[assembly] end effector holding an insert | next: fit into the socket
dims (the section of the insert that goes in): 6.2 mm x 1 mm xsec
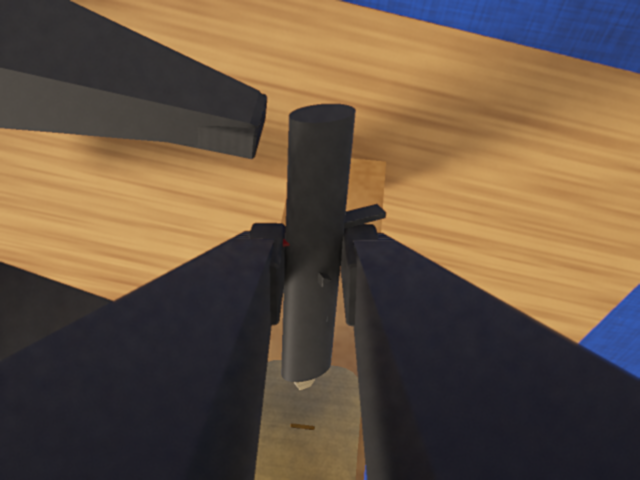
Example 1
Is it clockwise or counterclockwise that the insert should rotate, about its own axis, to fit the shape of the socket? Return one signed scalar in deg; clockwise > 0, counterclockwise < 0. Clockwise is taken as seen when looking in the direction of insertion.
34
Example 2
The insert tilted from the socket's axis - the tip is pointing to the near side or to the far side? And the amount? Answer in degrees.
14° to the near side
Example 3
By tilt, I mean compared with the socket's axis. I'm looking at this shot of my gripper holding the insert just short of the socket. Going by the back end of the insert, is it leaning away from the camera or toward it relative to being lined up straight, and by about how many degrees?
Away from the camera, 14°
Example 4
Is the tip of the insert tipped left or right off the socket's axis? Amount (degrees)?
3° left
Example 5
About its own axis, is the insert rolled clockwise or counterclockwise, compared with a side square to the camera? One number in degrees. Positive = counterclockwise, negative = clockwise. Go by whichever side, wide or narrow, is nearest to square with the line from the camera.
30
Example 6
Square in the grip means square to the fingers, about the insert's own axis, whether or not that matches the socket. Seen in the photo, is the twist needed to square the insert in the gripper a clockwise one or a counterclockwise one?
It's a clockwise twist.
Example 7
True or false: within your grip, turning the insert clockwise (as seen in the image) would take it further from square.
False
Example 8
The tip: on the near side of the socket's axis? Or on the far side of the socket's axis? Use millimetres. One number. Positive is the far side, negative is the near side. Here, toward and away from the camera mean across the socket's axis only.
4.2
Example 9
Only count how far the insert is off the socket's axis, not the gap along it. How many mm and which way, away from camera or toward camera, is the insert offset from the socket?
4.2 mm away from the camera.
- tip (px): (305, 387)
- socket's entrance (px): (302, 426)
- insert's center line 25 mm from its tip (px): (310, 311)
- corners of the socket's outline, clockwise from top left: (290, 423), (315, 425), (314, 430), (290, 427)
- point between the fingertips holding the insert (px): (313, 249)
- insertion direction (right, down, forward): [-0.02, 0.65, 0.76]
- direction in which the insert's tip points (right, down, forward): [-0.06, 0.81, 0.58]
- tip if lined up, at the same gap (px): (302, 403)
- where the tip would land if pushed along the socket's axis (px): (305, 411)
